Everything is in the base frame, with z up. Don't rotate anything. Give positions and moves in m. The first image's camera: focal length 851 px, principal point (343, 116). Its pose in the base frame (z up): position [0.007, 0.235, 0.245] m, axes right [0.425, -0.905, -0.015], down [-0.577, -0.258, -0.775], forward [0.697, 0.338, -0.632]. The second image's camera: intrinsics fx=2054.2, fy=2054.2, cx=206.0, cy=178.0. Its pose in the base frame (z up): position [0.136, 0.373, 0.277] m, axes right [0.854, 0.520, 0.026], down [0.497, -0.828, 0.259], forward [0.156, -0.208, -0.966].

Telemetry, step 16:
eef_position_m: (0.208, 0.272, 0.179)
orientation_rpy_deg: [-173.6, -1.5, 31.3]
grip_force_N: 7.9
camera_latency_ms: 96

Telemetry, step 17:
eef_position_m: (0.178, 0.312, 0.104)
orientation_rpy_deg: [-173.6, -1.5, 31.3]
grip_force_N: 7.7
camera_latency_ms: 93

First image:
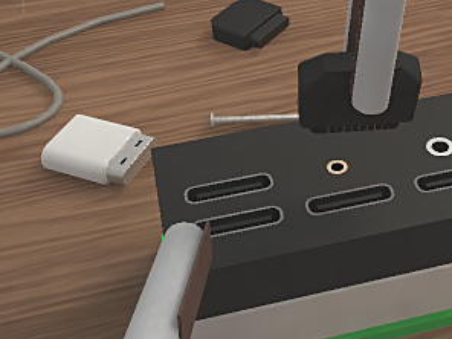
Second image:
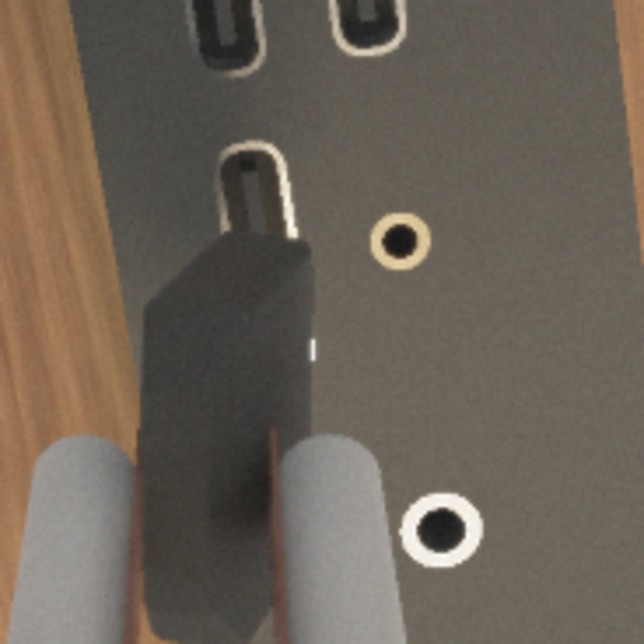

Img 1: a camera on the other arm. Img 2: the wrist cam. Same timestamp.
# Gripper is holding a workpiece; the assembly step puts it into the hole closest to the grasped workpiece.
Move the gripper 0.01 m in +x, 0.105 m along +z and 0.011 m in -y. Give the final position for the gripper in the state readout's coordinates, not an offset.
(0.188, 0.301, 0.209)
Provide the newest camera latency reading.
93 ms
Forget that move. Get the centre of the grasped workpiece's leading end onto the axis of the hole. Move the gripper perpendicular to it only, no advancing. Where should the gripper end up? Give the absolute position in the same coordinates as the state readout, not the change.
(0.177, 0.313, 0.104)
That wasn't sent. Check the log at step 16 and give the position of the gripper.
(0.208, 0.272, 0.179)
